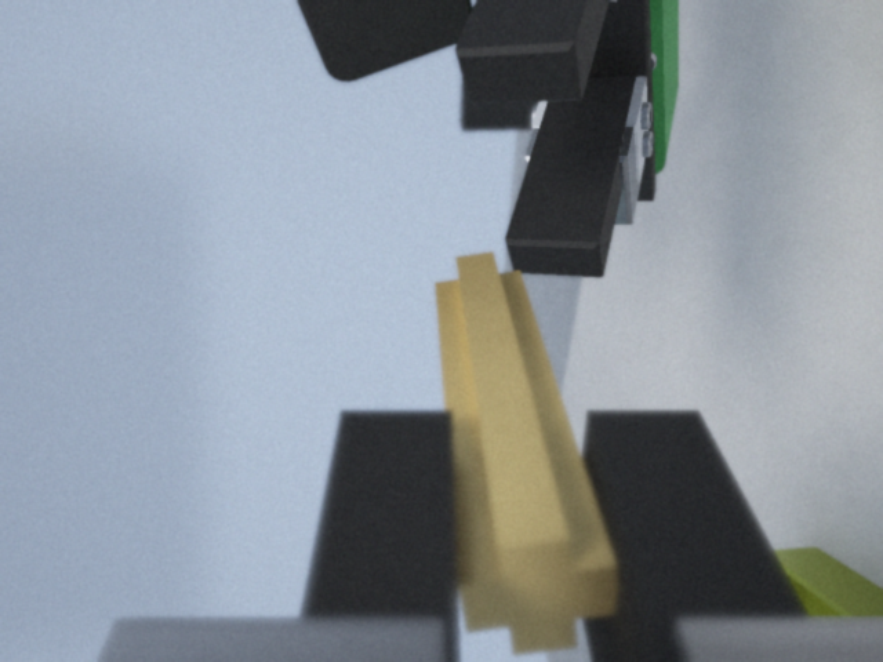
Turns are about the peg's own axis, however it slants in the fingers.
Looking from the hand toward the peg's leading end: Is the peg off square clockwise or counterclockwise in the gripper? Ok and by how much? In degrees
8° counterclockwise

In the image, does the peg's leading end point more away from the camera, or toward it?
away

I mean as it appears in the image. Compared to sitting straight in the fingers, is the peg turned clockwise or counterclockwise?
counterclockwise

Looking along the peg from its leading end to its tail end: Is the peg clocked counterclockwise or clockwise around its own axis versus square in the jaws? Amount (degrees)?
8° clockwise

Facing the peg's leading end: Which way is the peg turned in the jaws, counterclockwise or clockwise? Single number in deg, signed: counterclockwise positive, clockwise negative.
-8
